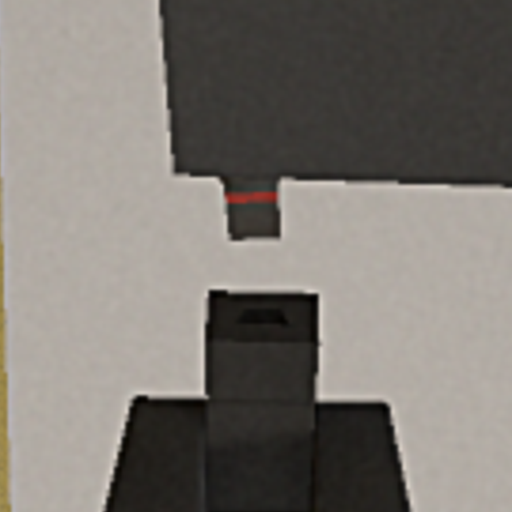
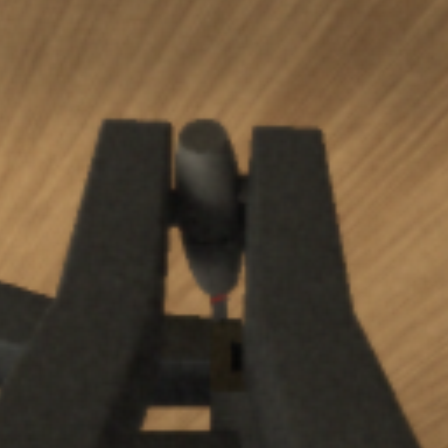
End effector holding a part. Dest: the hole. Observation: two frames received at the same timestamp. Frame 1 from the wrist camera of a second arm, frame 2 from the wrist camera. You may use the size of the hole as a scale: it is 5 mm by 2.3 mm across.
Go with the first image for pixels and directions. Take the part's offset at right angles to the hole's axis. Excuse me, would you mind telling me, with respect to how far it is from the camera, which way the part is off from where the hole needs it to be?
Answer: Too near the camera
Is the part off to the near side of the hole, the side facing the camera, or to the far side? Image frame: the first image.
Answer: near
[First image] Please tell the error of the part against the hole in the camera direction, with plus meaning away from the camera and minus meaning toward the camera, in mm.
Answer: -2.5 mm
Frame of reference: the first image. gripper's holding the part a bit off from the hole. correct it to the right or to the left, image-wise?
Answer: to the right
